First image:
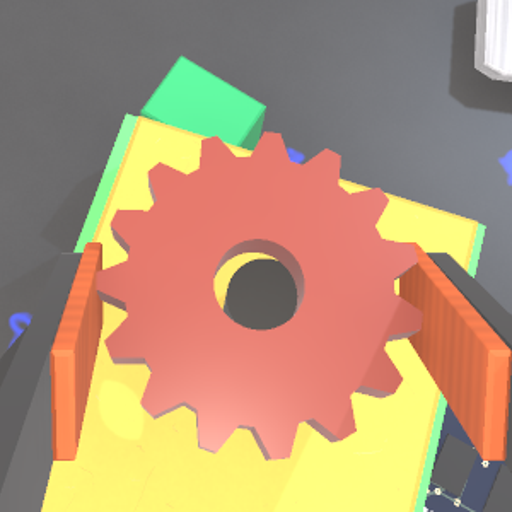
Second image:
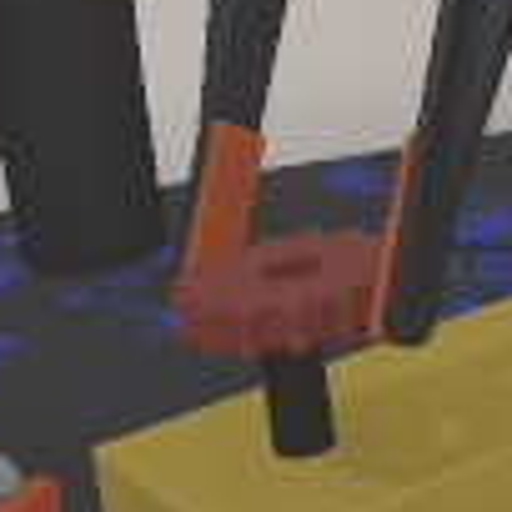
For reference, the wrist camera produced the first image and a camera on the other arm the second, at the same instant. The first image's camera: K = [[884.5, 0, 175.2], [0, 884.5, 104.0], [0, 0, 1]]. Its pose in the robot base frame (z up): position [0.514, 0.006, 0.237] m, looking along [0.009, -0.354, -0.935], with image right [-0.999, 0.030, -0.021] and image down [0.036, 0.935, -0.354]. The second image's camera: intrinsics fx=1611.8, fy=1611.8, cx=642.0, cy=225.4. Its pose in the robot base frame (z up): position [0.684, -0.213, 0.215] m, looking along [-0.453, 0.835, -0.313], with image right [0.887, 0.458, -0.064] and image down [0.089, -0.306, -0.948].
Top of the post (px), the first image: [265, 297]
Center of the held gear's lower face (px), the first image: [254, 294]
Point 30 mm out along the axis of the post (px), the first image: [285, 256]
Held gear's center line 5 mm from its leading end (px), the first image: [257, 287]
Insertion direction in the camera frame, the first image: [0.02, 0.35, 0.94]
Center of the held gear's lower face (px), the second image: [297, 308]
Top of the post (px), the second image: [291, 353]
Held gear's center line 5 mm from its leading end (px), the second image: [292, 281]
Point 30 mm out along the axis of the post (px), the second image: [267, 190]
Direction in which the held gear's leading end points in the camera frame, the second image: [0.10, 0.94, 0.33]
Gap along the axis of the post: 8.4 mm
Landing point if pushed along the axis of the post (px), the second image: [304, 353]
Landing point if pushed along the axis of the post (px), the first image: [250, 303]
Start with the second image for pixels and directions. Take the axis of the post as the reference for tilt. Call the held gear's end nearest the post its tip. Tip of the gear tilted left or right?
Right
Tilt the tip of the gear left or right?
Left
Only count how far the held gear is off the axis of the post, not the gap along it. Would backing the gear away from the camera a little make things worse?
No
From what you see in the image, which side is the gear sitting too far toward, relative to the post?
The right
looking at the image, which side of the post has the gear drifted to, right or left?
right
